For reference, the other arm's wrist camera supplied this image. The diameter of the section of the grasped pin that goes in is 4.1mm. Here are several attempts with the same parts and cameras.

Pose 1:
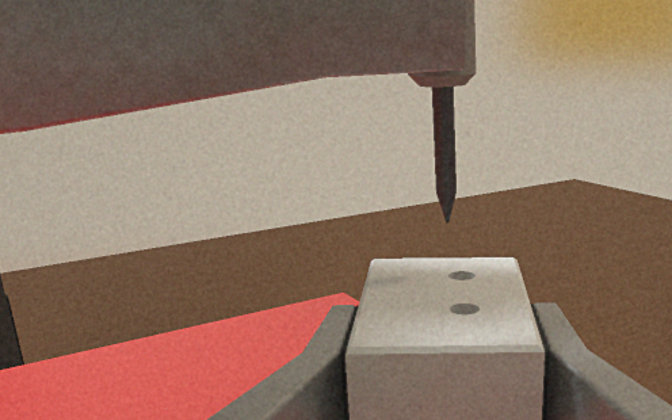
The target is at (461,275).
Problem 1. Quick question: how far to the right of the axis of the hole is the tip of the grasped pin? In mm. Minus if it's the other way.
-3
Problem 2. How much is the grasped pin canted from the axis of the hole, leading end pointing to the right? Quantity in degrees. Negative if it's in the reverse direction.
2
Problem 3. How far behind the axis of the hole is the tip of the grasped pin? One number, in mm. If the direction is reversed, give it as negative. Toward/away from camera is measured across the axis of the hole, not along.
2
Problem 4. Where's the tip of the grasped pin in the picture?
(447,222)
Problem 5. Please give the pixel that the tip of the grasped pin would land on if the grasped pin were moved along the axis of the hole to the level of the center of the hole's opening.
(447,272)
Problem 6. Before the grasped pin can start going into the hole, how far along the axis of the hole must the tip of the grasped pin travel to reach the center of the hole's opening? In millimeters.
11 mm

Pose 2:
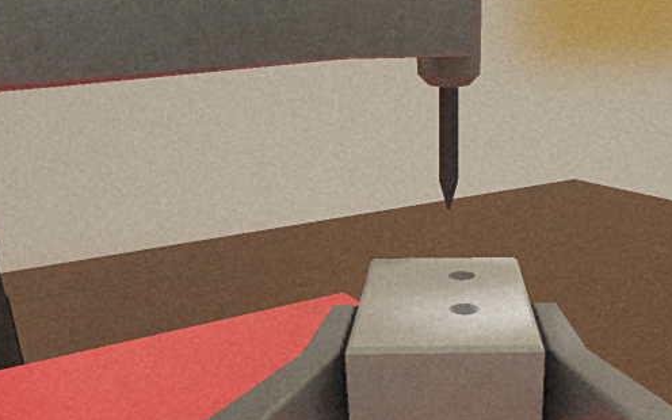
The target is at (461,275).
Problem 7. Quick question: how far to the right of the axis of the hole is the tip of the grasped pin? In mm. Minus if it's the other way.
-3
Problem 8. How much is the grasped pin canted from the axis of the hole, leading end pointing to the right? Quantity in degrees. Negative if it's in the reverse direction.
-1
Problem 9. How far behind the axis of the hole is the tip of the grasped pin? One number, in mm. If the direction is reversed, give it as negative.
16
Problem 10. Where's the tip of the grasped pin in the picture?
(448,208)
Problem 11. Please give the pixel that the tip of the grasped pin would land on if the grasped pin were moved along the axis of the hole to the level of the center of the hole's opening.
(448,252)
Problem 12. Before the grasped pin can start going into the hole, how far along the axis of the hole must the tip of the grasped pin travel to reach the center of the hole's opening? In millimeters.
10 mm

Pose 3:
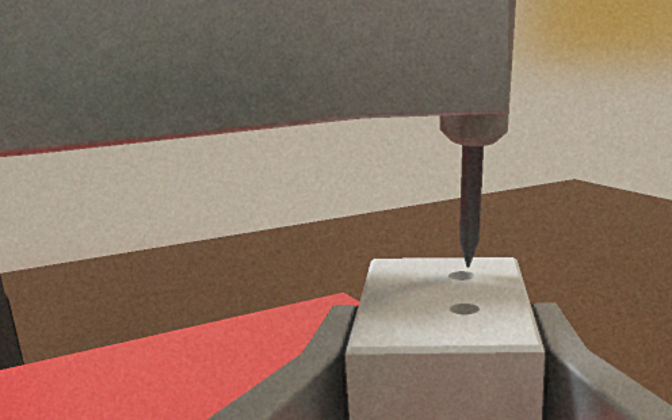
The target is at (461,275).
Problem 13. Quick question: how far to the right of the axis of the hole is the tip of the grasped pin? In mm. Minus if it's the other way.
1
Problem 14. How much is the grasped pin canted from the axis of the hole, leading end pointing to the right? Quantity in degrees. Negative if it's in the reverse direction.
-2
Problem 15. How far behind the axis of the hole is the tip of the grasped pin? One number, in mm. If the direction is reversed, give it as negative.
1
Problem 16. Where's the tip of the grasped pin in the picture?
(468,267)
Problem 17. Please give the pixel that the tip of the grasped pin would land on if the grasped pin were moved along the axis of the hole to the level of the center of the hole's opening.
(468,274)
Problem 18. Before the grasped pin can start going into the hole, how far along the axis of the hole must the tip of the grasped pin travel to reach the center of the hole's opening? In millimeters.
1 mm

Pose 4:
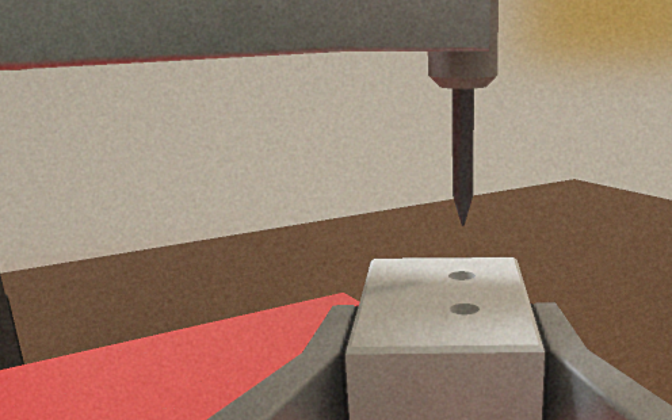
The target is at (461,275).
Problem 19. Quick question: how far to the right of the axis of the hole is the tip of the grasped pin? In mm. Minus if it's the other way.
0
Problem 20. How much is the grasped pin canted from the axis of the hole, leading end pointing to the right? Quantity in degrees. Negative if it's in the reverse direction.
0
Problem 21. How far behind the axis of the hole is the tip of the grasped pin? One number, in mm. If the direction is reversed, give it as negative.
0
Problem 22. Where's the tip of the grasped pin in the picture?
(463,225)
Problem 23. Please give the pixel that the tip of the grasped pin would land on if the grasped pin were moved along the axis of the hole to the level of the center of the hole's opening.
(463,275)
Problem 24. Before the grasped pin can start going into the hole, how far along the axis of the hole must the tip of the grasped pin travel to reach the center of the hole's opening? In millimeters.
11 mm

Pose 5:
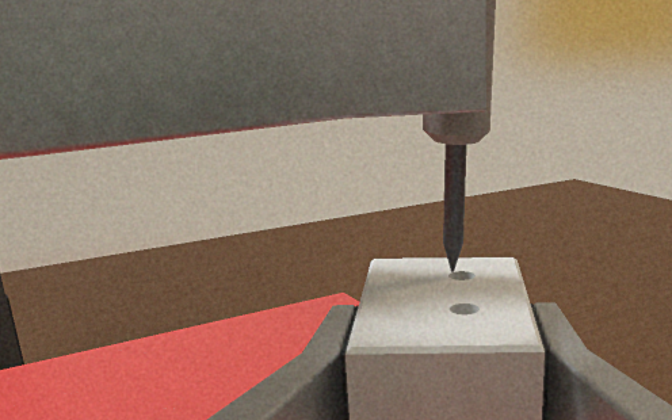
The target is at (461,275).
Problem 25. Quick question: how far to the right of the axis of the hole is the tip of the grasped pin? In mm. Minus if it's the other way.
-2
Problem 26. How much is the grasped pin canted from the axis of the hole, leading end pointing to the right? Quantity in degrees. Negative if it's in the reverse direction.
-2
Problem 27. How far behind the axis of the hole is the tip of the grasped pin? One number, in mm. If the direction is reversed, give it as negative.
0
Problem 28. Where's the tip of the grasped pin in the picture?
(452,271)
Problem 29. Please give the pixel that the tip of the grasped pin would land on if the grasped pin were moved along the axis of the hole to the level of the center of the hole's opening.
(452,275)
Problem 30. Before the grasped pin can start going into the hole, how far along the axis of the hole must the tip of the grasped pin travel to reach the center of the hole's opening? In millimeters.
1 mm

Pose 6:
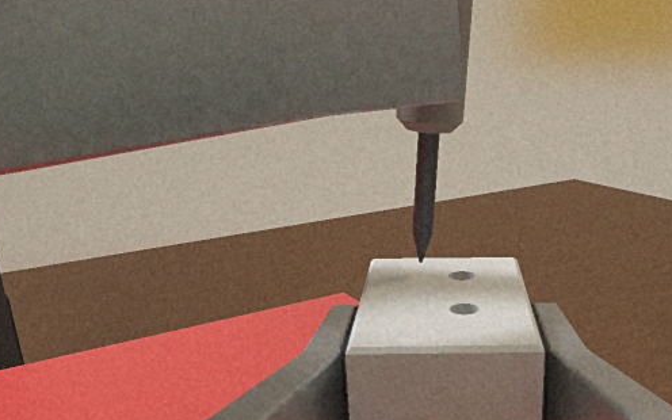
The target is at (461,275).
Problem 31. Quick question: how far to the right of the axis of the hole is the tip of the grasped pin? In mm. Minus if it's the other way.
-8
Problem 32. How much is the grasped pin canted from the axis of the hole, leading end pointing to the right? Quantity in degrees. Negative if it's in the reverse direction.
-5
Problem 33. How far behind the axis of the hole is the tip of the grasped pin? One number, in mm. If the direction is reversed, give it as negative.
1
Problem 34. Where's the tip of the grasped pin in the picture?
(420,262)
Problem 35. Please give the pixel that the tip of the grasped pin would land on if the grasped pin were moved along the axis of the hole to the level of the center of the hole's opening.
(421,274)
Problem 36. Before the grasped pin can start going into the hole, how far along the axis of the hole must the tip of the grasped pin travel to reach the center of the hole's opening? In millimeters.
3 mm
